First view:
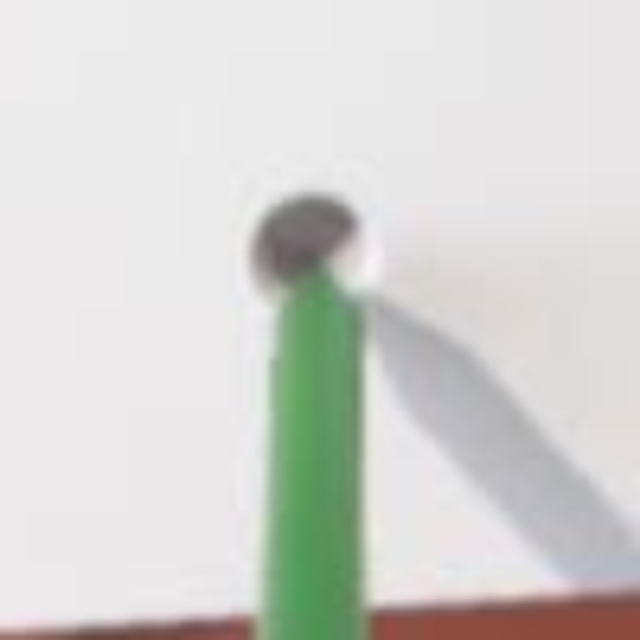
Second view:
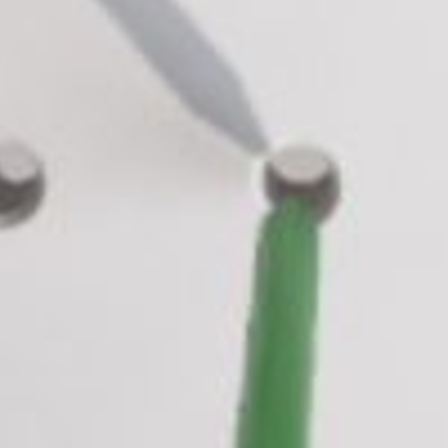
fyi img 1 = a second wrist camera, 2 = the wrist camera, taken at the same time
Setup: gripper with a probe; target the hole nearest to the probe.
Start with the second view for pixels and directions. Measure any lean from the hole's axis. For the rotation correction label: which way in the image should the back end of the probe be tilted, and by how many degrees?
Left, 2°

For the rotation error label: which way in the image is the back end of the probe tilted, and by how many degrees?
Right, 2°
